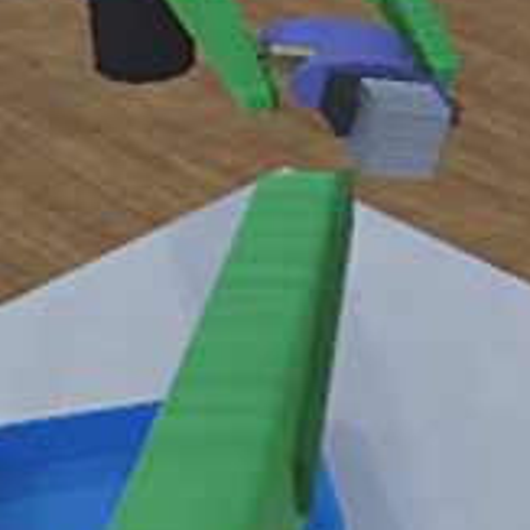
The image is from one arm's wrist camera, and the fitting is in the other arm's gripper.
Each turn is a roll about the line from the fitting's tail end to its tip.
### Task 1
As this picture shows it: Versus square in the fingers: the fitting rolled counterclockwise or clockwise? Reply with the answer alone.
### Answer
clockwise
